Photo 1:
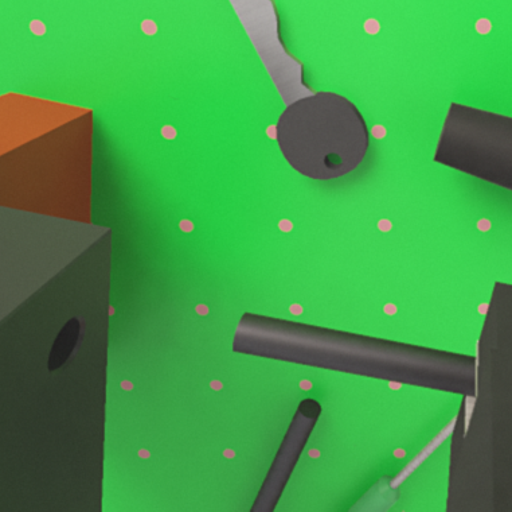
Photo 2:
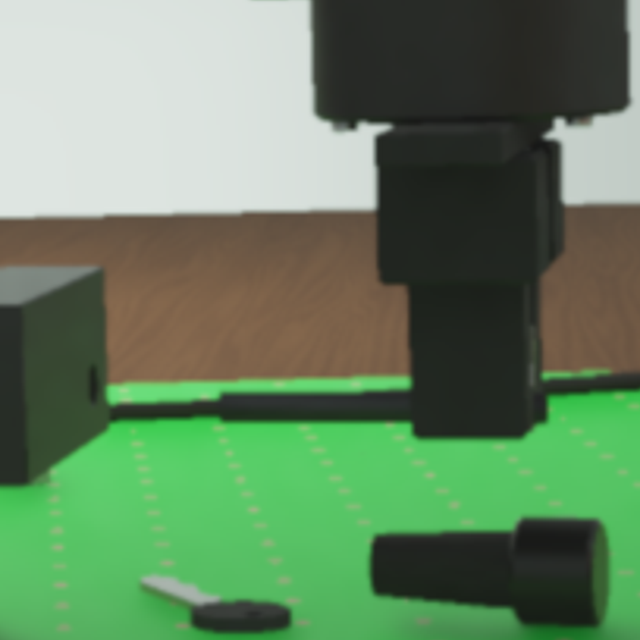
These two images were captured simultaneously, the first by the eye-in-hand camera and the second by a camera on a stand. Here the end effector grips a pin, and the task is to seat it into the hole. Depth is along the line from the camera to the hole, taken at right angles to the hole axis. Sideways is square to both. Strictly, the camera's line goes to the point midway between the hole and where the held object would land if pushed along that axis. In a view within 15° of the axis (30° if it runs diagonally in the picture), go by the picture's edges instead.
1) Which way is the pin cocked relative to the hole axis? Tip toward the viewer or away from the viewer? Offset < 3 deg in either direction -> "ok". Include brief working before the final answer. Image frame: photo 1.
If it were straight, the pin would be seen about 77° from end-on
It's seen about 77° from end-on
Its back end leans 77 - 77 = 0°
Answer: ok
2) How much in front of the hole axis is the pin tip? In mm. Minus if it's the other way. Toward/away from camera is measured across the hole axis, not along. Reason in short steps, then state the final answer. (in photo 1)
Photo 1: tip at [240, 331], hole at [67, 344]
Photo 2: tip at [220, 406], hole at [93, 384]
Let g be the gap along the axis, d the offset away from photo 1's camera, and s the offset downward in photo 1
s ≈ -6.3 mm
In photo 1 it looks 21.7 mm out along the axis: 0.91 g + 0.41 d + 0.01 s = 21.7
In photo 2 it looks 4.2 mm across the axis (down is positive): 0.81 d - 0.59 s = 4.2
Solving: g = 23.6 mm, d = 0.6 mm
Answer: -0.6
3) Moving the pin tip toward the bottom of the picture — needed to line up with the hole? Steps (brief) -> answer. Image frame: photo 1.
Tip at [240, 331], hole at [67, 344]
Gap along the axis ≈ 23.6 mm
Pushed straight in, it lands at [87, 302]
Its miss has a component of 46.2 px toward the top of the picture
Scale that way ≈ 7.38 px/mm
Offset = 46.2 / 7.38 = 6.3 mm
Answer: yes
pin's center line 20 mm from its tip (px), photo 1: [364, 355]
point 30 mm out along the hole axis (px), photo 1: [267, 381]
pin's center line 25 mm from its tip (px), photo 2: [353, 407]
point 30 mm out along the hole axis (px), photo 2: [249, 385]
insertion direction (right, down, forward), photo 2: [-0.94, 0.02, 0.35]
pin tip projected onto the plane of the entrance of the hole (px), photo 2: [98, 406]
